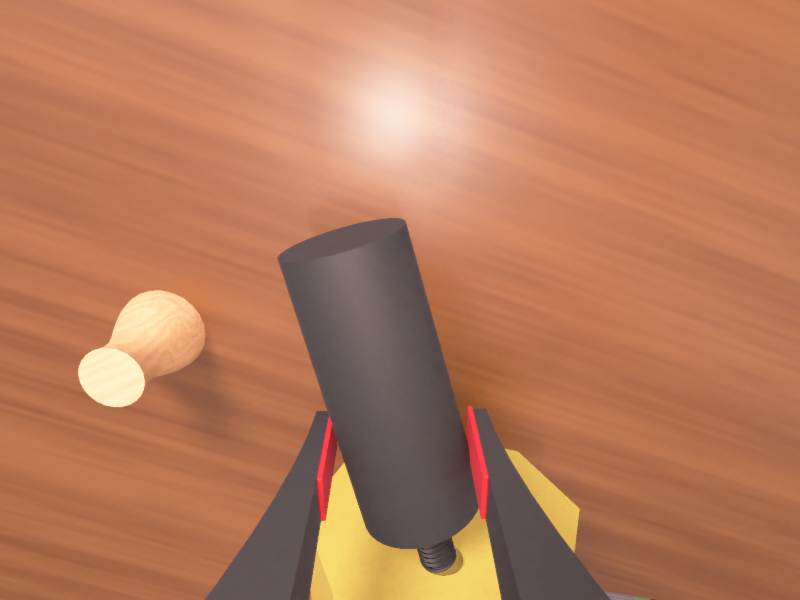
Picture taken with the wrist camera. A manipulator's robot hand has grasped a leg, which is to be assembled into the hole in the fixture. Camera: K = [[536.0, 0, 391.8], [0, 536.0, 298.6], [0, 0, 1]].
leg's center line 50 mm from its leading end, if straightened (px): [440, 345]
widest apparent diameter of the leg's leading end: 36 px
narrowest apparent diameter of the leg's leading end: 27 px
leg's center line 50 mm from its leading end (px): [376, 354]
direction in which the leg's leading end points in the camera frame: [0.26, 0.91, 0.31]
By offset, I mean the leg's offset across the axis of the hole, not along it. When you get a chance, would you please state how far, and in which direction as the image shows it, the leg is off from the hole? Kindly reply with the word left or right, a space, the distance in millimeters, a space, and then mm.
left 0.7 mm
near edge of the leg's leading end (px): [438, 573]
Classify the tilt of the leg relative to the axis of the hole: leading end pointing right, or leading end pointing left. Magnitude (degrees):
right, 14°
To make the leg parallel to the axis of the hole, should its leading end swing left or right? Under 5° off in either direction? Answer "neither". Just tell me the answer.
left
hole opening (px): [442, 557]
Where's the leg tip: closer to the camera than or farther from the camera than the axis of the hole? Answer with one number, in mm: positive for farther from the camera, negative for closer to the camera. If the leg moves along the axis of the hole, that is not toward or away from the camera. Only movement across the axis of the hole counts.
-1.5
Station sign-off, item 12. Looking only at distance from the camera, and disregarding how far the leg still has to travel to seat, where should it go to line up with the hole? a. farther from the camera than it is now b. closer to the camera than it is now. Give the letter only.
a
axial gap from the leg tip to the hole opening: 1.0 mm
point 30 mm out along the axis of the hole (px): [443, 439]
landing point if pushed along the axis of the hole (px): [439, 562]
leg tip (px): [439, 558]
